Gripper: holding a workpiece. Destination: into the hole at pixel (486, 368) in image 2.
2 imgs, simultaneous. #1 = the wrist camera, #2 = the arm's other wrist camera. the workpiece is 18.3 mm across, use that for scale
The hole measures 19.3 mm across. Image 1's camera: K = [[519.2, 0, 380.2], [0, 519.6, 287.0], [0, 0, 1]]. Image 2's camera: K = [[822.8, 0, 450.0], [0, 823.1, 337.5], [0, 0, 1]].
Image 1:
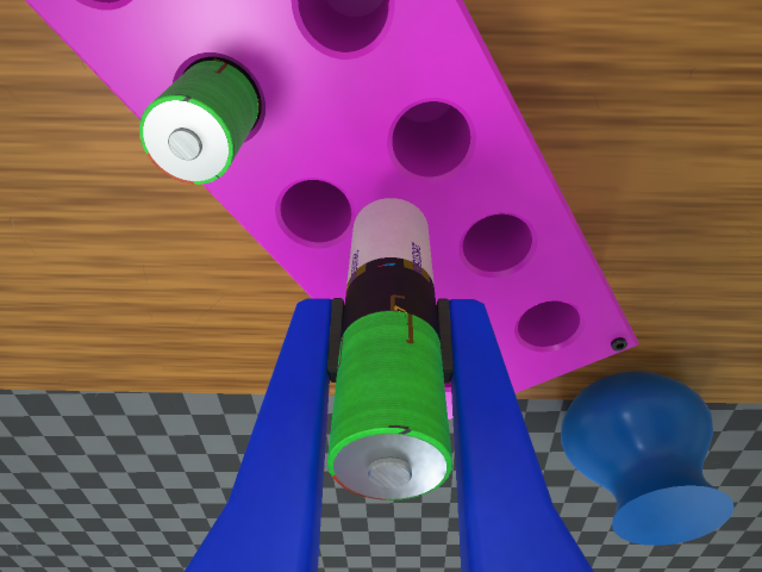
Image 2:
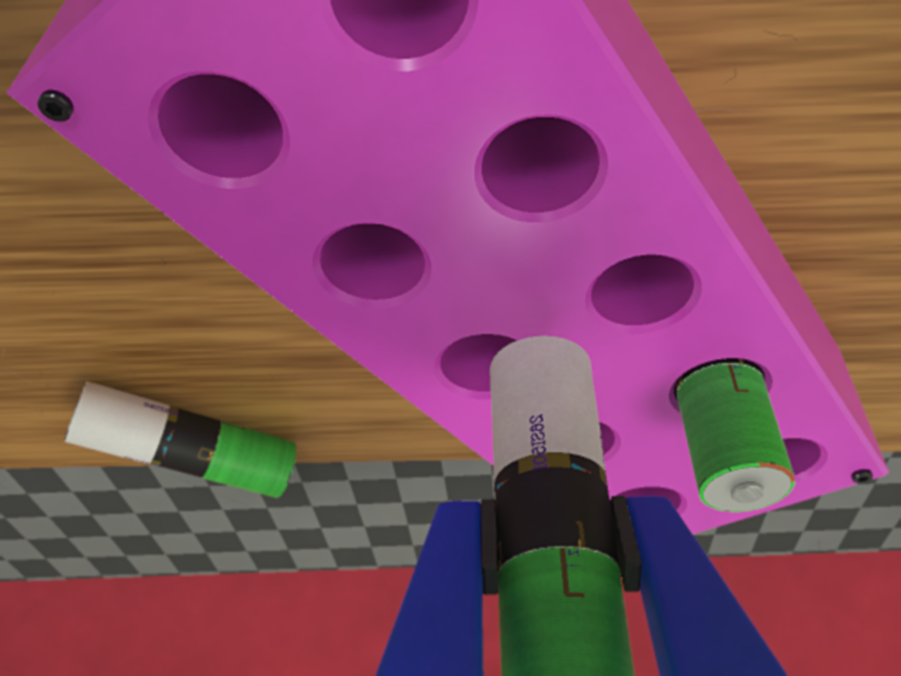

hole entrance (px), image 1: (431, 142)
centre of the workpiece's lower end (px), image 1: (390, 230)
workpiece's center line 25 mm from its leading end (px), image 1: (390, 295)
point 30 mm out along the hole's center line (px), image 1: (440, 201)
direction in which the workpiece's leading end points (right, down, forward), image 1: [0.02, -0.62, 0.79]
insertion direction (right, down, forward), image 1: [0.02, -0.61, 0.79]
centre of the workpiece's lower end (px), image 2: (540, 367)
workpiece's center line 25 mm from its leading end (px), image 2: (550, 486)
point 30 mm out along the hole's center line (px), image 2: (490, 494)
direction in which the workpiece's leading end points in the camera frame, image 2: [0.00, -0.75, 0.66]
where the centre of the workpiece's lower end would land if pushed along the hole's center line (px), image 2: (535, 312)
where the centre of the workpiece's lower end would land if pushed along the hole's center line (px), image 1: (390, 203)
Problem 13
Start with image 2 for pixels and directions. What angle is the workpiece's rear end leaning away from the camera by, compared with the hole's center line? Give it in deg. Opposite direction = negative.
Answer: 0
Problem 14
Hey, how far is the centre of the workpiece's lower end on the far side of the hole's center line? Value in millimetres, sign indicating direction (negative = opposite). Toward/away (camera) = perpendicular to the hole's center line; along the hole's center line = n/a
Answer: -16
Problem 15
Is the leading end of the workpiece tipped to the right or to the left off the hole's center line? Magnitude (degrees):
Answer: 0 degrees
